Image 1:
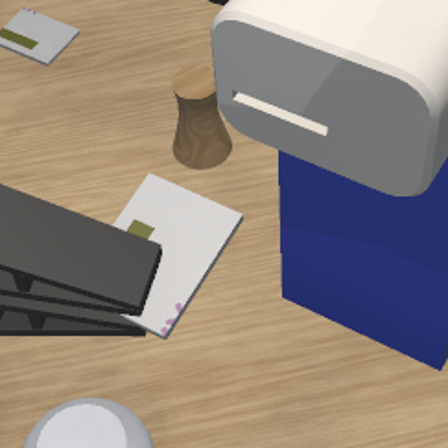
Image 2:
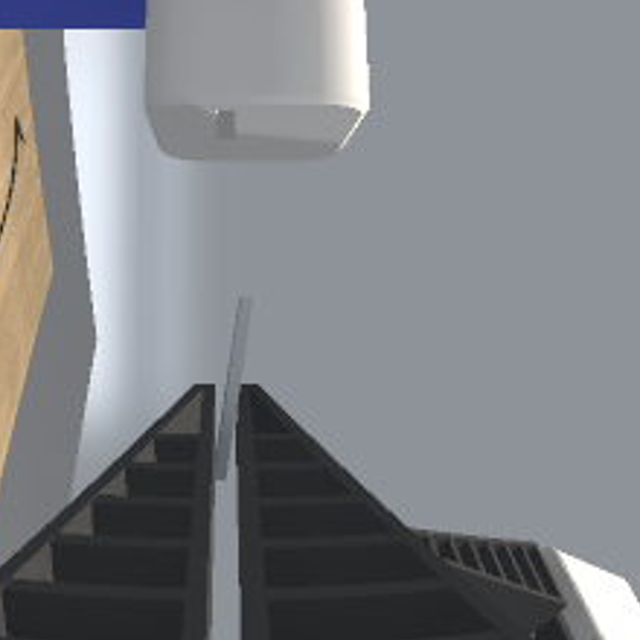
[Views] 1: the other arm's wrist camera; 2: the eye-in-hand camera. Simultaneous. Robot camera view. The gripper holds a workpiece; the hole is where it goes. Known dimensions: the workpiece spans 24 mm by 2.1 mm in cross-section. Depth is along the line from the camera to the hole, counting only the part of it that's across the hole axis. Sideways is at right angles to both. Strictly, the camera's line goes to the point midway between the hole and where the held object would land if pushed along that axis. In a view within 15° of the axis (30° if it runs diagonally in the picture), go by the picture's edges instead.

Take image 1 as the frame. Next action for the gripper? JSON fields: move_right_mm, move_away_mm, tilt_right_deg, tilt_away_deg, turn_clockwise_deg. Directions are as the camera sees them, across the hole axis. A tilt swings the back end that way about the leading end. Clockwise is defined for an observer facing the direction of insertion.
{"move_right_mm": 3.5, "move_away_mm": 2.4, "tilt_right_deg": -3, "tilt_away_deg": -8, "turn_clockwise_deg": 0}
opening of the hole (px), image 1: (278, 112)
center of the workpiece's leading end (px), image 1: (196, 195)
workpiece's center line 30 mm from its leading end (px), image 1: (121, 306)
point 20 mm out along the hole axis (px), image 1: (235, 170)
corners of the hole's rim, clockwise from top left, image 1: (232, 89), (326, 126), (326, 136), (232, 99)
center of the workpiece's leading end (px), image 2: (245, 297)
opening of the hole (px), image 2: (225, 126)
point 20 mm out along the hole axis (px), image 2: (225, 230)
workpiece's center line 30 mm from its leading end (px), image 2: (221, 457)
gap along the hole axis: 32.6 mm
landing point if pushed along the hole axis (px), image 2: (244, 123)
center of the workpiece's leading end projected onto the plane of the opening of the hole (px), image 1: (270, 98)
